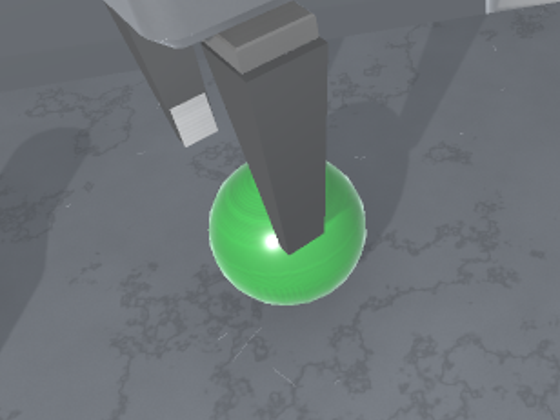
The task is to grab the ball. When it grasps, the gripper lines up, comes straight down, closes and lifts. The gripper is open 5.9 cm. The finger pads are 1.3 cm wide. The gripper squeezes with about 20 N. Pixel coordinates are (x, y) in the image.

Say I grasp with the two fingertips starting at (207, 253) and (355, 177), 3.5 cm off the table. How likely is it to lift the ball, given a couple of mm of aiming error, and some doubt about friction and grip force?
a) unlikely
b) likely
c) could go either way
b
